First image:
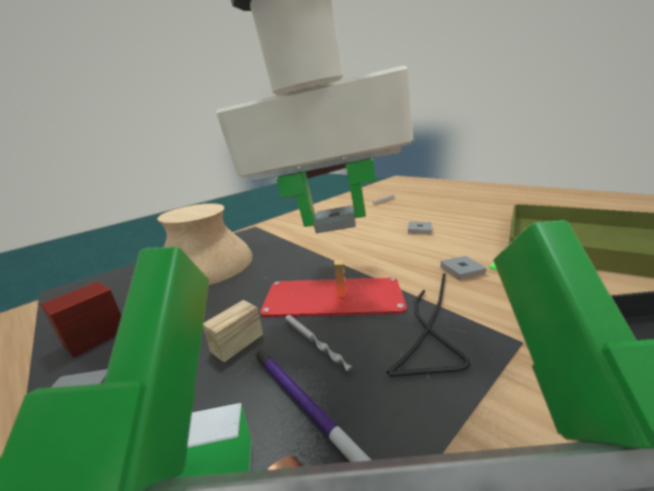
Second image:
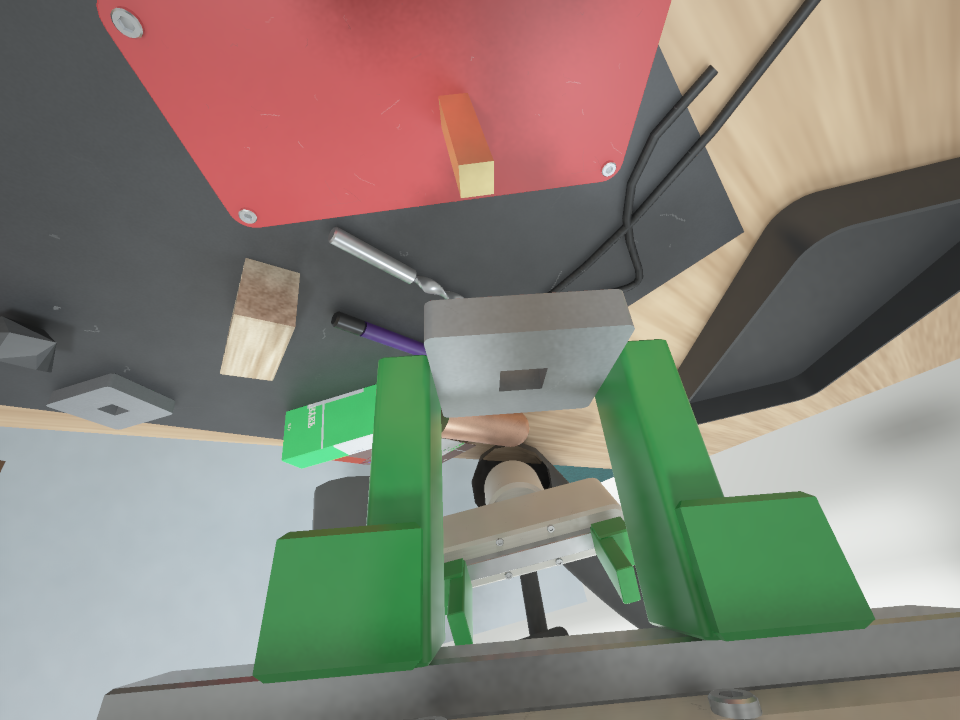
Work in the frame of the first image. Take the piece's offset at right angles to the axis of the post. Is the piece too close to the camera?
Yes.
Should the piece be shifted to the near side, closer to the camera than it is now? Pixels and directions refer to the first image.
No
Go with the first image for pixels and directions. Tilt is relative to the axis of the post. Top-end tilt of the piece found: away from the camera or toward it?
The top end is tilted 3° toward the camera.
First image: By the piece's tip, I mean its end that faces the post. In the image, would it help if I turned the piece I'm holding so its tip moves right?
No
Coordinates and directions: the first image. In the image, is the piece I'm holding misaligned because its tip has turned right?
Yes
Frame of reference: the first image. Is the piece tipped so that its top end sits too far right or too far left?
left
